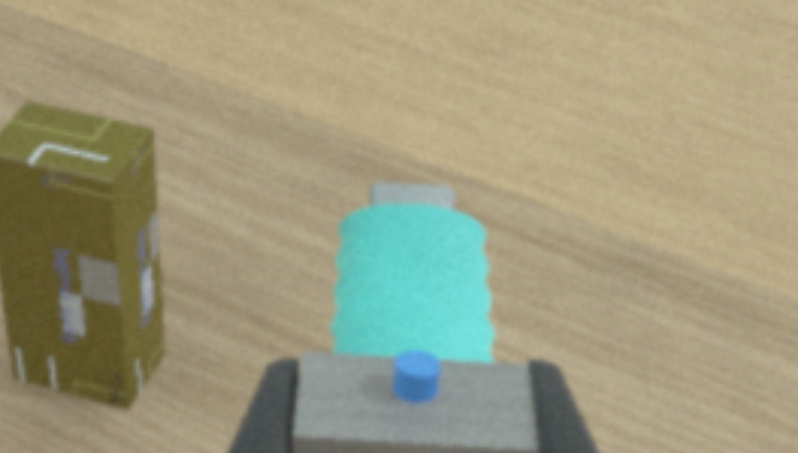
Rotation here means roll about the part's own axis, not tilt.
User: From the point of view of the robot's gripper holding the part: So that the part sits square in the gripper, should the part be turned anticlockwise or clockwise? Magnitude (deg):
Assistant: anticlockwise, 3 degrees
